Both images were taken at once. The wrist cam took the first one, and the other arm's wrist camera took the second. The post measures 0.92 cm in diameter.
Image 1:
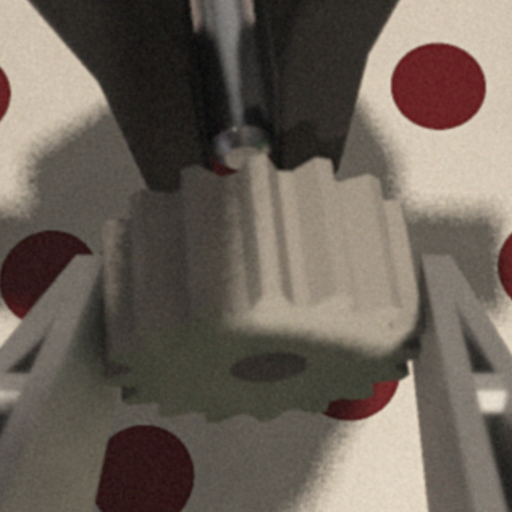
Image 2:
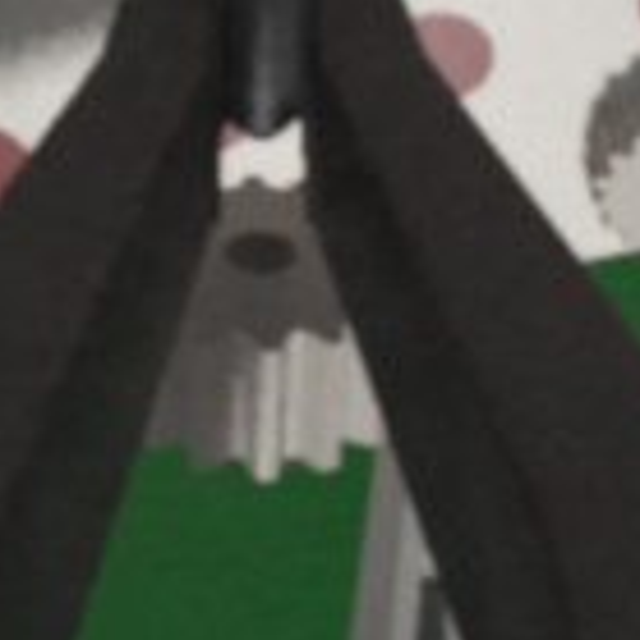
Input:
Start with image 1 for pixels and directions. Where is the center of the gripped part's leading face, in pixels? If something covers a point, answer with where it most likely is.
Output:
x=255, y=244
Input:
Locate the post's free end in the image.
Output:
x=243, y=158
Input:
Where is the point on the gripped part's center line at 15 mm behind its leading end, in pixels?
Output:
x=267, y=348
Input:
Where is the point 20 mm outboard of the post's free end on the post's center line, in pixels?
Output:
x=261, y=279
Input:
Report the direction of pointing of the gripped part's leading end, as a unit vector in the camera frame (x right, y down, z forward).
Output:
[-0.12, -0.90, 0.42]
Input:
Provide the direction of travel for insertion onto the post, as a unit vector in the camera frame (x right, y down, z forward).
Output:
[-0.15, -0.88, 0.46]
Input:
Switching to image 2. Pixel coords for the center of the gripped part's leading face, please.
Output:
x=260, y=251
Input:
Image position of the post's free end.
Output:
x=261, y=132
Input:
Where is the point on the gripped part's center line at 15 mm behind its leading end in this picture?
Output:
x=257, y=350
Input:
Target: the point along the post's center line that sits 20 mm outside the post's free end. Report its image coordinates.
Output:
x=261, y=273
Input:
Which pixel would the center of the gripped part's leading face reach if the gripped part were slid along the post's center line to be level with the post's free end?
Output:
x=260, y=138
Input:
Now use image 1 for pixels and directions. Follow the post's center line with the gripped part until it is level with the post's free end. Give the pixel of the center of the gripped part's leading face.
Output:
x=241, y=149
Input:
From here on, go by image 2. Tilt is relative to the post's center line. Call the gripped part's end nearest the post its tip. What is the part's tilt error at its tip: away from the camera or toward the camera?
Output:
The tip is off by 2° toward the camera.
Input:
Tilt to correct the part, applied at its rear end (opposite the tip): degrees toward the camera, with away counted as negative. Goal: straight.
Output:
2°
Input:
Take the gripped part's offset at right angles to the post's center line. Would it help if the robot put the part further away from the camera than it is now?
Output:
Yes
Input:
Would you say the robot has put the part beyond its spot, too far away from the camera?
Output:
No
